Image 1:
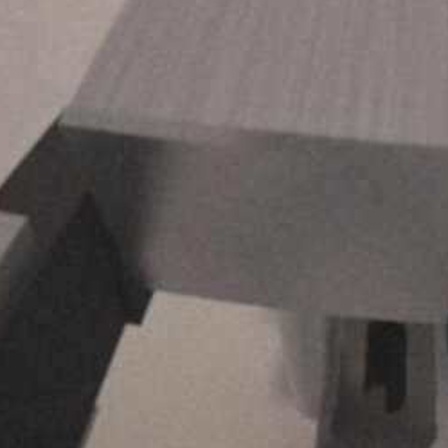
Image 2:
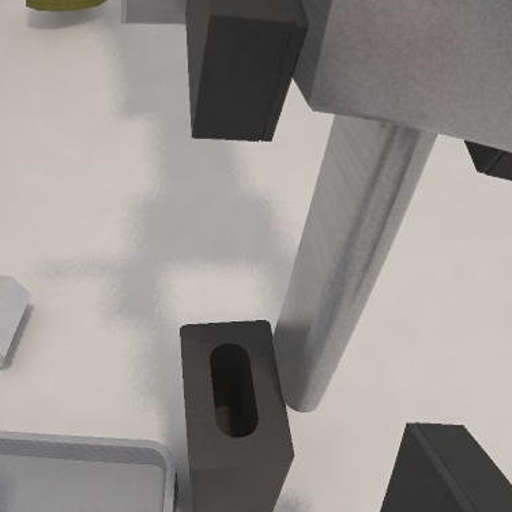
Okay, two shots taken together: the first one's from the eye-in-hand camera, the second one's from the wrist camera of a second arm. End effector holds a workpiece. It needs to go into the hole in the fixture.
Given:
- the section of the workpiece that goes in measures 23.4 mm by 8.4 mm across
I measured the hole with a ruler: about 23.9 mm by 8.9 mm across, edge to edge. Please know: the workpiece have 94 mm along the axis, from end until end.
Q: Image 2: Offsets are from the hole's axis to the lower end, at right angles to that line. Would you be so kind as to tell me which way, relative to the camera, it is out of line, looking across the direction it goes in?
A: Away from the camera
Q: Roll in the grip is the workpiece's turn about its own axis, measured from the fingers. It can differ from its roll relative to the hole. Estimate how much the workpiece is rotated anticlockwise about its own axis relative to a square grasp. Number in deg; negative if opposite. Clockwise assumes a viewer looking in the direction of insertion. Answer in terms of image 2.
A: -2
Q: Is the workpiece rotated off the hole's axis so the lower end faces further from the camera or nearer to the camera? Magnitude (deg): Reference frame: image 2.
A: 5° nearer
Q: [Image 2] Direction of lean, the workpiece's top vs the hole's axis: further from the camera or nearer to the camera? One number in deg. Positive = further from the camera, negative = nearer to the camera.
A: 5
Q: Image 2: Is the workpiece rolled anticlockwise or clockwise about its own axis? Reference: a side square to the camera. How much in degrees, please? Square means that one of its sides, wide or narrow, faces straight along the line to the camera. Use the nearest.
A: 26° anticlockwise
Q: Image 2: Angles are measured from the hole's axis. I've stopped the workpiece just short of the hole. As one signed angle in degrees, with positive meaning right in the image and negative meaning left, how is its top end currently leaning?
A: 4°
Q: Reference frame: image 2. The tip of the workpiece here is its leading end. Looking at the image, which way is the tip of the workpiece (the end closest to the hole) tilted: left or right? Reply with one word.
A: left
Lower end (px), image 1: [318, 367]
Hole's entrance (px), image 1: [386, 361]
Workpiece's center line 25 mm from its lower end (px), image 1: [315, 320]
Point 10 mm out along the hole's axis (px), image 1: [394, 343]
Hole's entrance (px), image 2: [233, 387]
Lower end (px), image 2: [295, 367]
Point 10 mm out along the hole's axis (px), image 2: [235, 361]
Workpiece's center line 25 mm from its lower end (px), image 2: [325, 285]
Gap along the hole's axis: 1.2 mm
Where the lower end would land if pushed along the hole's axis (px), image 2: [295, 370]
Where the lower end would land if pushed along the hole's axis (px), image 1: [318, 369]
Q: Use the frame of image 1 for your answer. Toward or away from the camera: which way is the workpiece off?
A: Toward the camera
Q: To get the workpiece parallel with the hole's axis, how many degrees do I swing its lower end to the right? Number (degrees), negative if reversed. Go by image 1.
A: -4
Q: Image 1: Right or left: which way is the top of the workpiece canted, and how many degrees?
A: Left, 4 degrees
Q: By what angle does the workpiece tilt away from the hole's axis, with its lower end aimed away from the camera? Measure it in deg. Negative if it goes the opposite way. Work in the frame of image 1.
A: 5
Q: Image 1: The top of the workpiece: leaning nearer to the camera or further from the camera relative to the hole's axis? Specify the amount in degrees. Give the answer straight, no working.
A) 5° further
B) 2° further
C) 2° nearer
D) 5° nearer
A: D
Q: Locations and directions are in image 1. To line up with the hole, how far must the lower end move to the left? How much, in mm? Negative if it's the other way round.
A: -13.0
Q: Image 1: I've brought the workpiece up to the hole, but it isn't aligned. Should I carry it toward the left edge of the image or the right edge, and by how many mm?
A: The right edge, 13.0 mm
